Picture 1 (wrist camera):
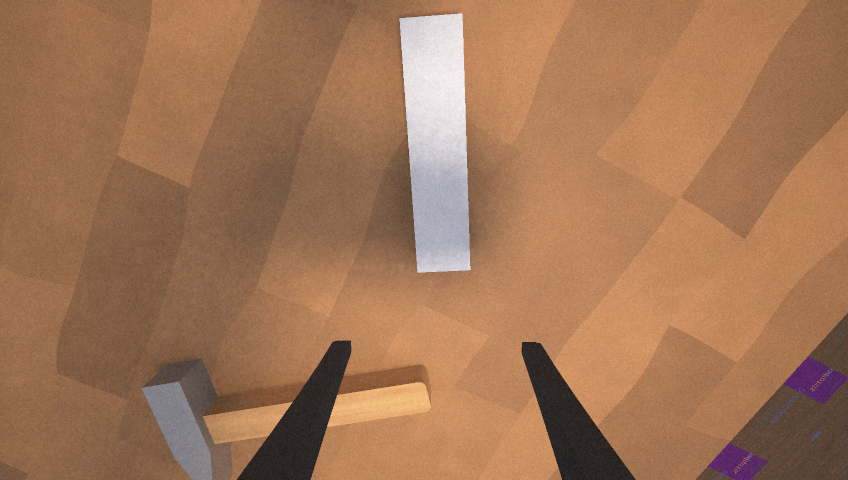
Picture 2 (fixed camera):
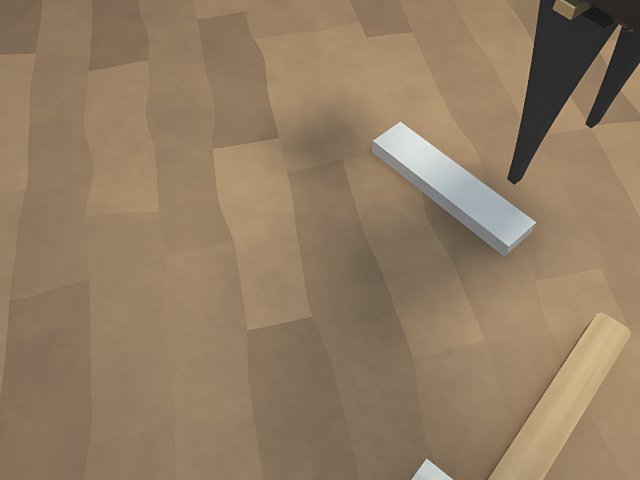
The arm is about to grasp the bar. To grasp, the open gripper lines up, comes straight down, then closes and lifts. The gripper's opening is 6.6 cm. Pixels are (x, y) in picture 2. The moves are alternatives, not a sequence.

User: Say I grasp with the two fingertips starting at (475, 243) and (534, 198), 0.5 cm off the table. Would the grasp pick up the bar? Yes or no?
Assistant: Yes

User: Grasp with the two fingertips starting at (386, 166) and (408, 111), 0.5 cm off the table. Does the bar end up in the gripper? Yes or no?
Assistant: No

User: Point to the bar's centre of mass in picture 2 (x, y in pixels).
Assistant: (449, 185)

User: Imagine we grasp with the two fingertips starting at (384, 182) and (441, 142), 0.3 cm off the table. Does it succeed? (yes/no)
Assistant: yes

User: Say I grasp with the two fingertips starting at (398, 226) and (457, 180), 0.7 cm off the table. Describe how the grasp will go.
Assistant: A finger hits the bar on the way in.

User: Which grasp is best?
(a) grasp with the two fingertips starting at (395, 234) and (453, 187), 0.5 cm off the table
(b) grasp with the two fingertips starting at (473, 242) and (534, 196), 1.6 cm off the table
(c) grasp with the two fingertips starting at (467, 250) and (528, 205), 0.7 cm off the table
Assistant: (c)
